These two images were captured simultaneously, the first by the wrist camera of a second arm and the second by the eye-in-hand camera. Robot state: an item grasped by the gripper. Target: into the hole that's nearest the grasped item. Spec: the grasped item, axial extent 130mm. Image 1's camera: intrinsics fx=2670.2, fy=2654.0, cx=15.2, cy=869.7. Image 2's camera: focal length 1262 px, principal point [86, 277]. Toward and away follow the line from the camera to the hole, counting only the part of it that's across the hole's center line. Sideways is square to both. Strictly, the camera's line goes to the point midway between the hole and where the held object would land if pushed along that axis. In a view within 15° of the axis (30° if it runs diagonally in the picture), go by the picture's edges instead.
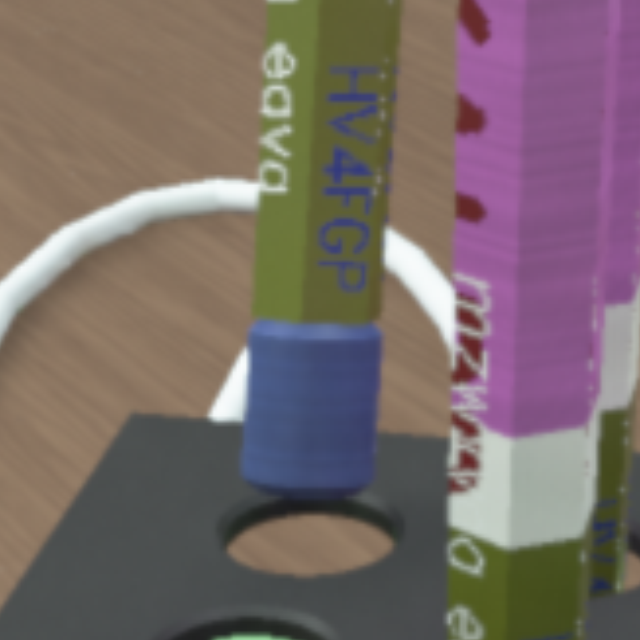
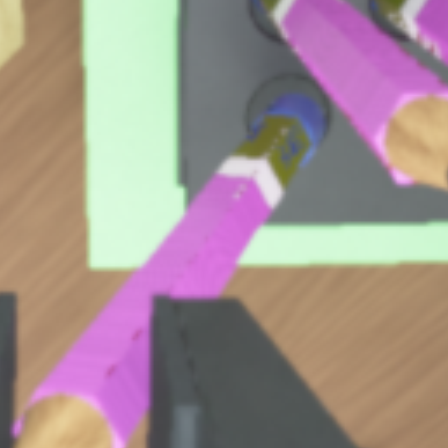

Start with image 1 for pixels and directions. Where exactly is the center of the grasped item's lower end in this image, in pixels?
[306, 490]
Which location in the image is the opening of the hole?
[309, 528]
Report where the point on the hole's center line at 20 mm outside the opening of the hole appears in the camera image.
[305, 286]
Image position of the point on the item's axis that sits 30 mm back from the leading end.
[330, 81]
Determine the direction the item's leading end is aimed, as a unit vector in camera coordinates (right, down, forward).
[-0.02, 0.95, 0.31]
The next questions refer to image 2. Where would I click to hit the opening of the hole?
[288, 116]
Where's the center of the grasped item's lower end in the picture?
[295, 122]
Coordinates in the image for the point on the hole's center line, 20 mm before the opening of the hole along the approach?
[307, 148]
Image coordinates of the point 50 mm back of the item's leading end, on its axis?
[228, 215]
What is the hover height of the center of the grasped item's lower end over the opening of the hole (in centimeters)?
0.36 cm
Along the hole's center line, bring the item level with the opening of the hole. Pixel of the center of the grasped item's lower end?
[291, 117]
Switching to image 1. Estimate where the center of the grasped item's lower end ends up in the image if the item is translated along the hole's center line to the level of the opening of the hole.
[307, 531]
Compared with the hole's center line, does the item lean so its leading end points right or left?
Left
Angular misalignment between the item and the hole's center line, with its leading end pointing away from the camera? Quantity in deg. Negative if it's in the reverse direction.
-18
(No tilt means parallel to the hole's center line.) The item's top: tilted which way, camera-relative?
Away from the camera.
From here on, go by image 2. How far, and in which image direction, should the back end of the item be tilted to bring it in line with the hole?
16° to the right
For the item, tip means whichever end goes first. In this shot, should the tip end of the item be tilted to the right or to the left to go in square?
It should be tilted to the left.
